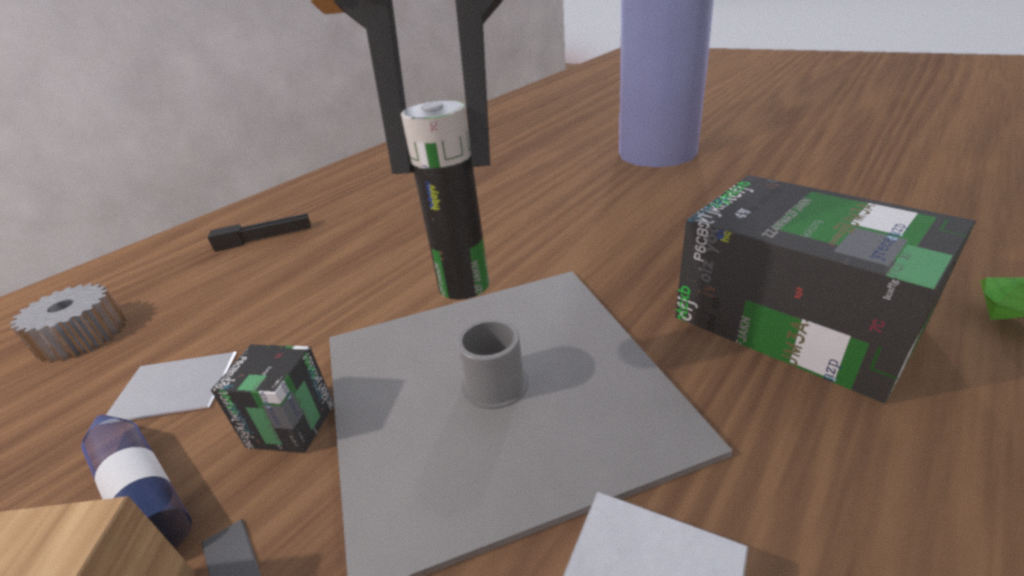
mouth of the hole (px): (488, 338)
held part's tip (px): (464, 285)
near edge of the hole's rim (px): (491, 354)
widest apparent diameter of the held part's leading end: 52 px
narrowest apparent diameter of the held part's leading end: 27 px
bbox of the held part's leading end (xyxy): [438, 272, 489, 300]
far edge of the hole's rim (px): (485, 322)
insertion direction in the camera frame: [0.10, 0.82, 0.57]
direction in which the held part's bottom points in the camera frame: [0.10, 0.82, 0.57]
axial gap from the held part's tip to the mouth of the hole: 32 mm
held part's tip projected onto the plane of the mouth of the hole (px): (474, 346)
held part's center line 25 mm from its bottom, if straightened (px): (454, 230)
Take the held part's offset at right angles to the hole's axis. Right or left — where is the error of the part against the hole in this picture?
Left
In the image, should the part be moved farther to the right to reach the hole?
Yes
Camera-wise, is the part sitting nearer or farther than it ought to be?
nearer
